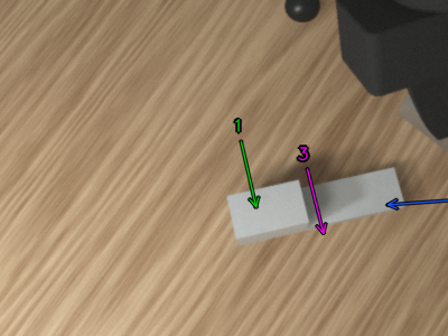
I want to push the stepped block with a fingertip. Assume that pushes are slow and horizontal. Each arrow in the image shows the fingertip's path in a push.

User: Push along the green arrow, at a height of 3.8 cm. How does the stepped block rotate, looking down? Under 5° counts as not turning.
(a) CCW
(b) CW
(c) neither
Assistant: a
